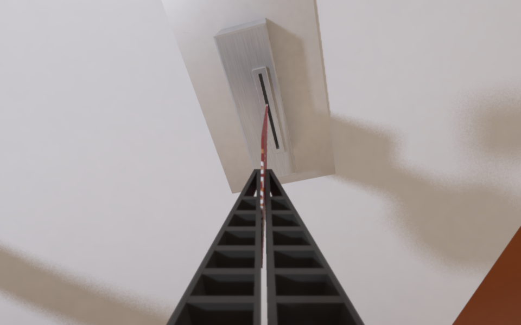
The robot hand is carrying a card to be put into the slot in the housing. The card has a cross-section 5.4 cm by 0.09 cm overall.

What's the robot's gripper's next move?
Swing the card's tail end 12 deg away from the camera, pivoting on its tip. Turn it 14 deg counterclockwise, as seen from its tail end. Shift the card 0.0028 m right and 0.0150 m toward the camera. Then guide it straight in.
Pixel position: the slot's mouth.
(269, 114)
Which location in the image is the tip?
(266, 146)
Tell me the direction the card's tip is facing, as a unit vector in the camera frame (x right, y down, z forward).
[0.04, -0.32, 0.95]
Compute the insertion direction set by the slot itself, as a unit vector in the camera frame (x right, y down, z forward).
[0.01, -0.51, 0.86]
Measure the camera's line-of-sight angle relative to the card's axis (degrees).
15 deg
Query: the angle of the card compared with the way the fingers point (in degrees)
16 deg
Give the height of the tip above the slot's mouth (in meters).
0.0177 m
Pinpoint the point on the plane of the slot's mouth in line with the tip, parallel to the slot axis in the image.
(266, 134)
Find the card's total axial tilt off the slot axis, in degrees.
13 deg
